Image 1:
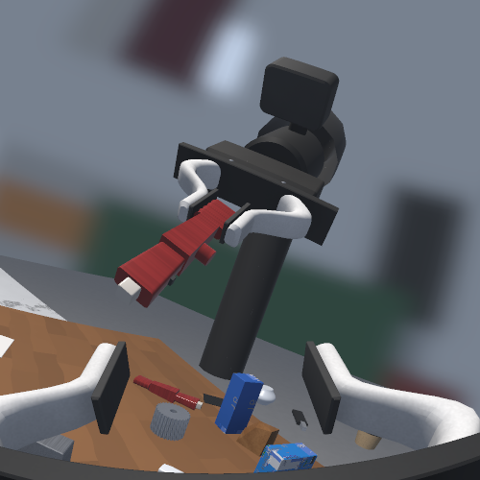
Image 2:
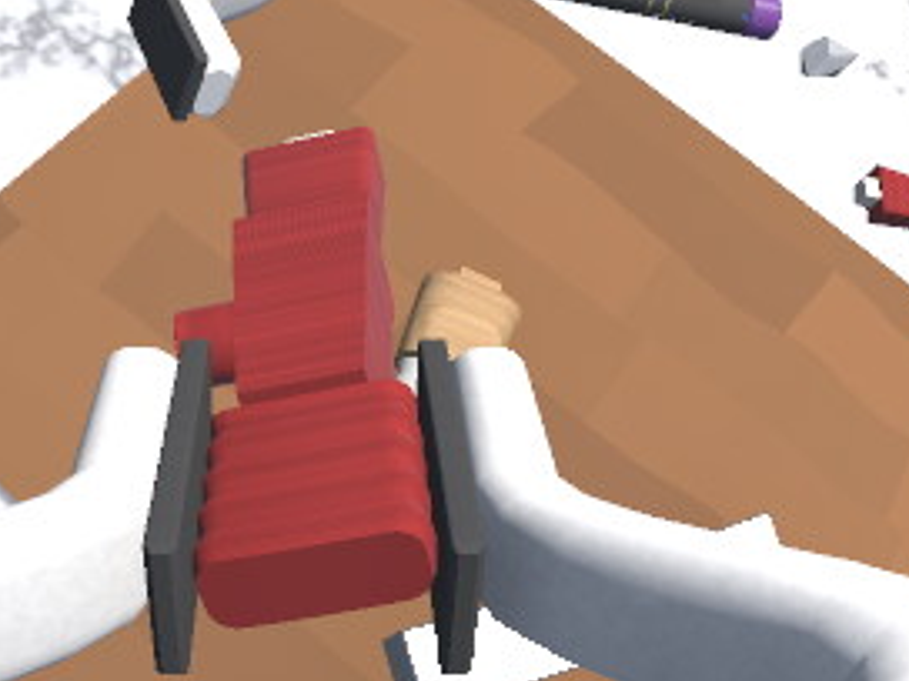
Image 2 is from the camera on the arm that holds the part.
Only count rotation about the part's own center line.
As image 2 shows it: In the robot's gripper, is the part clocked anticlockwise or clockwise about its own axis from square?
anticlockwise
